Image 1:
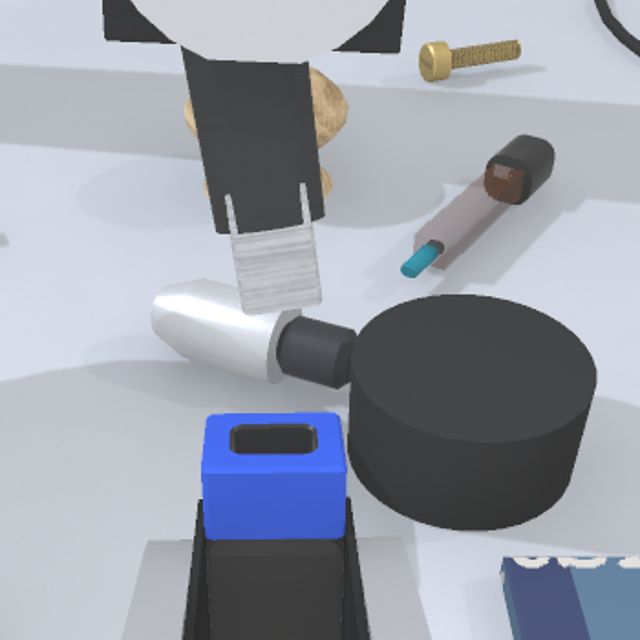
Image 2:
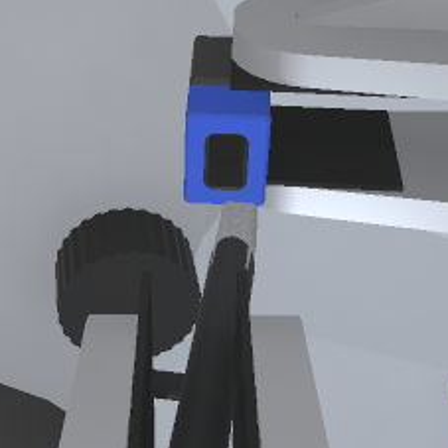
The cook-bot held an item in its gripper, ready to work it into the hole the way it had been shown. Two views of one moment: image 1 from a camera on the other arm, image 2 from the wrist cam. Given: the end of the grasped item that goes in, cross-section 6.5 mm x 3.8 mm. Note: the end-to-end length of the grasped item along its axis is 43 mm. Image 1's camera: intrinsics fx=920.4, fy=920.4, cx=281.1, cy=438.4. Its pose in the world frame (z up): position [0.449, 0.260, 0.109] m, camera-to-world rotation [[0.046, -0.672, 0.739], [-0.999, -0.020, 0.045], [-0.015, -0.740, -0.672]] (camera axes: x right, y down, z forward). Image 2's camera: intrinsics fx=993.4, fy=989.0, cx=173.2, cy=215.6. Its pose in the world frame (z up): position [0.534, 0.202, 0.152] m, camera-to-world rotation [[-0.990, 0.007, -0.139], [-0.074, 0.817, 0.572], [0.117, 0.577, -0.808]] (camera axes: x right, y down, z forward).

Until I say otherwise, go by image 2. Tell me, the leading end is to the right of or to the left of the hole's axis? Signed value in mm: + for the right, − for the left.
1.8

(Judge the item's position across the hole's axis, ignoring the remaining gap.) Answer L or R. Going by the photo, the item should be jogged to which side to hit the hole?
L

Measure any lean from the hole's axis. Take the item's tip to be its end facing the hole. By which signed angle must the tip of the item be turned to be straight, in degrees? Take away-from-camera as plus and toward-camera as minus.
+8°
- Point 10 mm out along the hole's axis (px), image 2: (224, 208)
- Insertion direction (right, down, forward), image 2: [0.06, -0.57, 0.82]
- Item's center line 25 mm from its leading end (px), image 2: (206, 408)

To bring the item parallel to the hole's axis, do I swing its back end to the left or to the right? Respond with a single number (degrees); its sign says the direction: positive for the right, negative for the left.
6
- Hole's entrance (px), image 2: (226, 162)
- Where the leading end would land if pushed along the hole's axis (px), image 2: (241, 156)
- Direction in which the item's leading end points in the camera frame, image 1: [0.14, 0.89, 0.43]
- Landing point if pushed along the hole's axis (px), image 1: (283, 449)
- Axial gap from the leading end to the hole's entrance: 14.0 mm
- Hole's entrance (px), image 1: (273, 438)

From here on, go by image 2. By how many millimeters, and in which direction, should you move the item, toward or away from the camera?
0.8 mm away from the camera

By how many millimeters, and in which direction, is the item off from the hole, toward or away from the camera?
0.8 mm toward the camera
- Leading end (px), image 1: (282, 304)
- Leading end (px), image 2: (240, 223)
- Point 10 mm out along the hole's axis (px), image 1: (272, 339)
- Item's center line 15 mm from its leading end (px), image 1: (253, 112)
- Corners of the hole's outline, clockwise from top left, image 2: (207, 134), (247, 136), (243, 188), (205, 187)
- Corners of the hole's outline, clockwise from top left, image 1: (233, 425), (313, 424), (315, 451), (232, 453)

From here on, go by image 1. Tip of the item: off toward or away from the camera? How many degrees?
Toward, 6°

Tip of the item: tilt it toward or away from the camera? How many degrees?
Away, 6°

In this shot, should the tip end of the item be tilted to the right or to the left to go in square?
It should be tilted to the left.
